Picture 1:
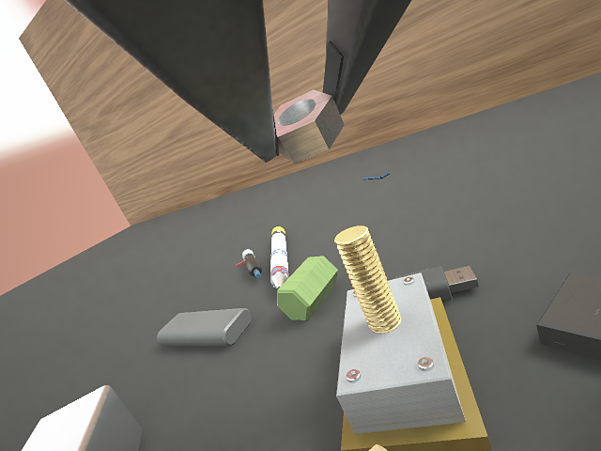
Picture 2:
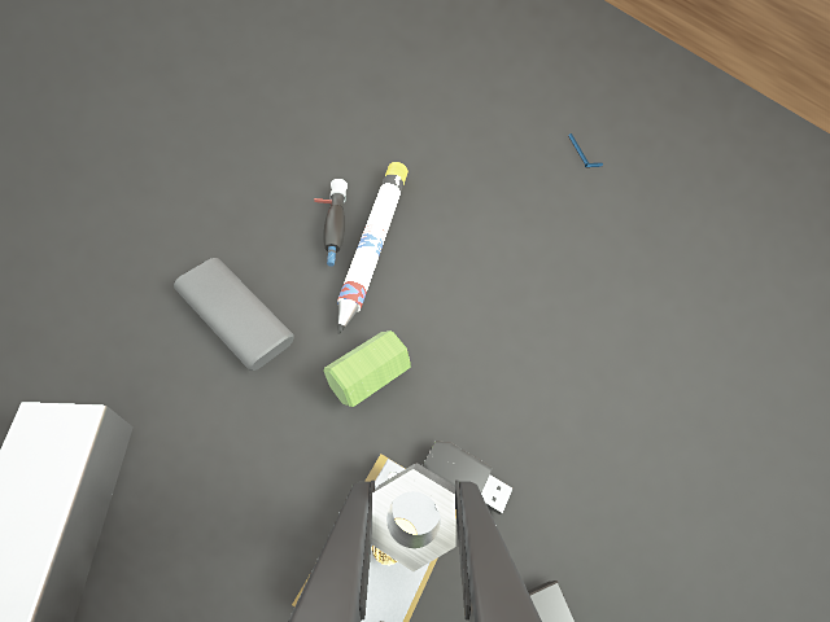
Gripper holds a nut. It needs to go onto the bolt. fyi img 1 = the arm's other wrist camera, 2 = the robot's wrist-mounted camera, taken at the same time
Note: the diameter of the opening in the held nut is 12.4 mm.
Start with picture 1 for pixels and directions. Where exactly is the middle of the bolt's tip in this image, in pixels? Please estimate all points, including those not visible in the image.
(350, 233)

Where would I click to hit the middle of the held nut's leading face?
(311, 140)

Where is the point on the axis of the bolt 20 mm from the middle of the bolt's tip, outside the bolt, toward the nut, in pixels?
(328, 177)

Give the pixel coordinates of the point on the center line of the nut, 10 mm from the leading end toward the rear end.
(296, 112)

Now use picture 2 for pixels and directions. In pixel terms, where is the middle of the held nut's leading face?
(416, 508)

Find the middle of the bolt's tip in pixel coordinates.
(399, 538)

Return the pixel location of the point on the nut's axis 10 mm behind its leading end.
(413, 519)

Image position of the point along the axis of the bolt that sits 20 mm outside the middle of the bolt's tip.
(408, 531)

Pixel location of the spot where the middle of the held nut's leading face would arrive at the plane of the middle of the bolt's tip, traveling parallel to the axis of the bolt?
(400, 523)

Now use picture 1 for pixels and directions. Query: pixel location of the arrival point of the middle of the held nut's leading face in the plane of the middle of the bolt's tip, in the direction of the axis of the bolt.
(346, 230)

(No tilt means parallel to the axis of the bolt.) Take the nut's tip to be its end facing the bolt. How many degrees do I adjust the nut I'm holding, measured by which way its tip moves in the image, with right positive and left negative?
-6°

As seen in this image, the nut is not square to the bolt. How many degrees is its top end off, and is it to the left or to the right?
6 degrees, to the left

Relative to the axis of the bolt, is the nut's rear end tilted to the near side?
yes

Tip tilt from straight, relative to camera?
24° away from the camera.

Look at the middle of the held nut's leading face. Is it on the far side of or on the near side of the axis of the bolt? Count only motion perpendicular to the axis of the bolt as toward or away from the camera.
far side

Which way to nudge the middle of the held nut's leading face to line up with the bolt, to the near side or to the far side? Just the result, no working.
near side

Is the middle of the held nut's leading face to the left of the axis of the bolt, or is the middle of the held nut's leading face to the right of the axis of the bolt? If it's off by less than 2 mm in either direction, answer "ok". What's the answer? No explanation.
ok

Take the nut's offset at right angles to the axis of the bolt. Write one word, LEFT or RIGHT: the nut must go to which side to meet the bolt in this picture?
RIGHT

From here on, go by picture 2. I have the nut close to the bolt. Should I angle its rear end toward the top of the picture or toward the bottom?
Top

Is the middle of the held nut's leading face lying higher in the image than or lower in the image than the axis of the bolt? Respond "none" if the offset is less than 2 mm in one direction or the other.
higher
